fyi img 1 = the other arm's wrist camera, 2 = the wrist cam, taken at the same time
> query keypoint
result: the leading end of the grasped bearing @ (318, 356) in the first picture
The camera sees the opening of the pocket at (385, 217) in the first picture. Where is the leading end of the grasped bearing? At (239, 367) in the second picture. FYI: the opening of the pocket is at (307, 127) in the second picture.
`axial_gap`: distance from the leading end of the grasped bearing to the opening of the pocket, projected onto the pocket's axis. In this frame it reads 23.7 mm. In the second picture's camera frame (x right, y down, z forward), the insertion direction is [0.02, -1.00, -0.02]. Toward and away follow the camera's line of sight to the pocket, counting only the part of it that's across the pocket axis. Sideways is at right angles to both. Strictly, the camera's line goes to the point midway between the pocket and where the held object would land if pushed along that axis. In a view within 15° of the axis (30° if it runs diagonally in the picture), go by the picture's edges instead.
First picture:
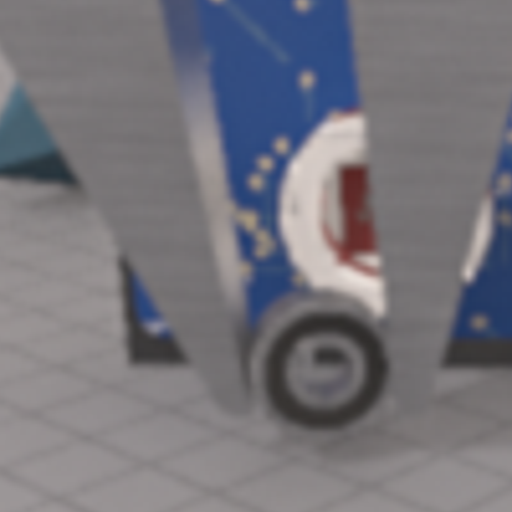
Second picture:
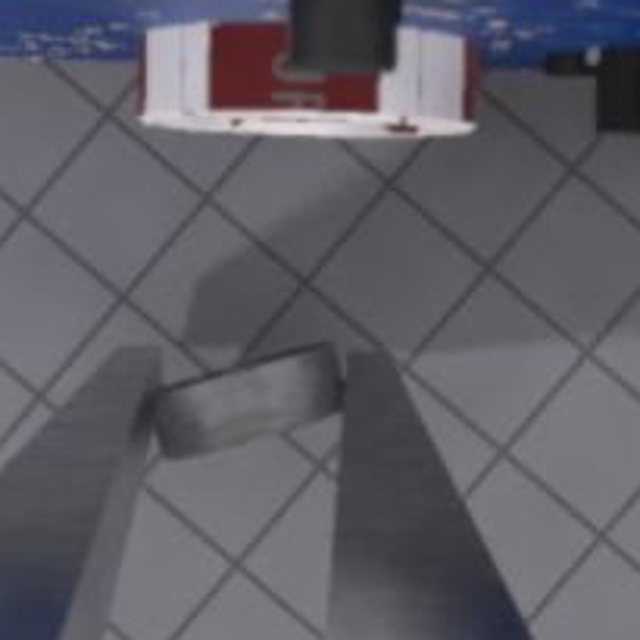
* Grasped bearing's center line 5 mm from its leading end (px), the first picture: (324, 367)
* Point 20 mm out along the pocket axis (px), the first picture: (369, 255)
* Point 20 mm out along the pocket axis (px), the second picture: (302, 344)
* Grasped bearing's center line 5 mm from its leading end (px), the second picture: (252, 415)
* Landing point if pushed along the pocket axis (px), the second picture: (245, 133)
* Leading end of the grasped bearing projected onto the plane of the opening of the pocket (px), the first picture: (341, 303)

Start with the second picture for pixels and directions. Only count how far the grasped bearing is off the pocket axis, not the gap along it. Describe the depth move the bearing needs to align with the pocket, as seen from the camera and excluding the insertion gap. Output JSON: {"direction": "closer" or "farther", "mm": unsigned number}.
{"direction": "closer", "mm": 13.9}

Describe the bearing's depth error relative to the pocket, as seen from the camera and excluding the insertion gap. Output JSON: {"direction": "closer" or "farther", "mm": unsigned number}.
{"direction": "farther", "mm": 13.9}

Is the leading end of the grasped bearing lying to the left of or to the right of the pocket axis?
Left

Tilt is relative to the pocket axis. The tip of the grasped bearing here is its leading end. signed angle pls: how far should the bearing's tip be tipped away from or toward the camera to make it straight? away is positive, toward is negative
-3°

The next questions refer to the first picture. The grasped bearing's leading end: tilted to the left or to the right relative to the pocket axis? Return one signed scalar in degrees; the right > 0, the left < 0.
-15

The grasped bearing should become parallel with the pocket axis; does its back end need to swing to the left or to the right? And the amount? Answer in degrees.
15° left

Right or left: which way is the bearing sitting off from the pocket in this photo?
left
